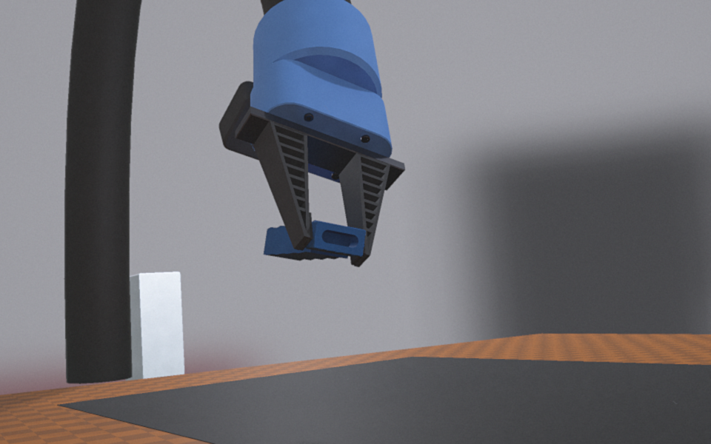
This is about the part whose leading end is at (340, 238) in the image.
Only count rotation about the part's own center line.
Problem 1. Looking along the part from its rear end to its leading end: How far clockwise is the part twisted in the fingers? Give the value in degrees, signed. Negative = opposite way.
5
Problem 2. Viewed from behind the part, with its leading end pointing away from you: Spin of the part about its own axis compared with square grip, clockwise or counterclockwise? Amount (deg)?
Clockwise, 5°
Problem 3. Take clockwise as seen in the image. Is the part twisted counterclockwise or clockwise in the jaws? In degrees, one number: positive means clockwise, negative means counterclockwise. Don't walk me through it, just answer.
-5
